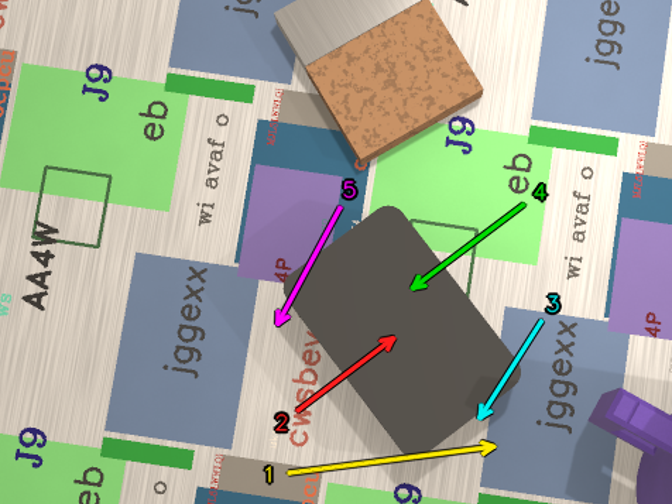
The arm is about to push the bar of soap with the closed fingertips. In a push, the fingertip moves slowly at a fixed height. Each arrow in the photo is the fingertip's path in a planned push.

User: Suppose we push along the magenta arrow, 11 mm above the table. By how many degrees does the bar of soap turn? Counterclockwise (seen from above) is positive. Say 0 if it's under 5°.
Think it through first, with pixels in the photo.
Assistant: The push goes from (340, 207) to (277, 323).
In the photo, it goes mostly down.
The center of mass is at (401, 333).
The push's line passes left of the center of mass.
Pushing down, left of the center of mass, turns it counterclockwise.
Answer: 20
